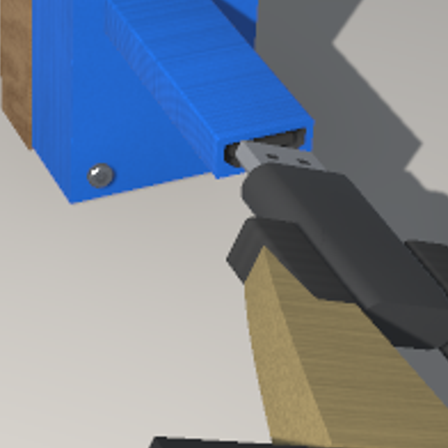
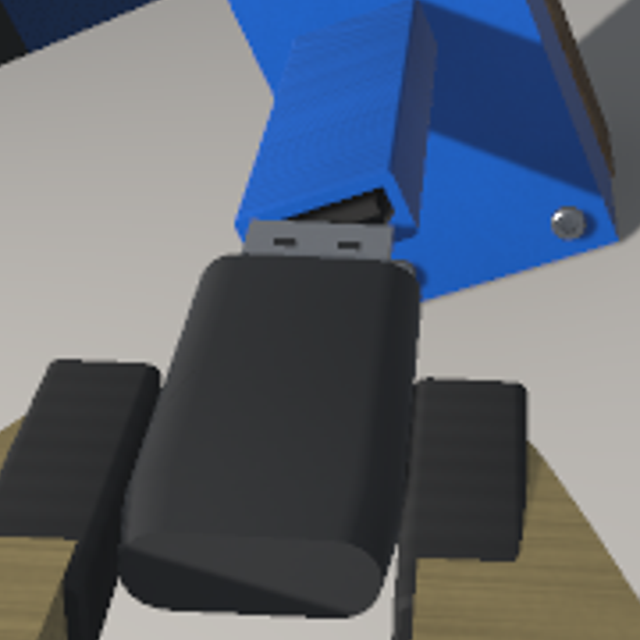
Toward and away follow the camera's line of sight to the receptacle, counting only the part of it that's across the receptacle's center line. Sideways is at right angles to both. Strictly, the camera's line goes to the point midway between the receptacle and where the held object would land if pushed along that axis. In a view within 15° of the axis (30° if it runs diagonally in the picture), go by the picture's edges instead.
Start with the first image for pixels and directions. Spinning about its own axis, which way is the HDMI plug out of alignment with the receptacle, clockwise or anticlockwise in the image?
It's out clockwise.

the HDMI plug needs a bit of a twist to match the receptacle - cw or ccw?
ccw
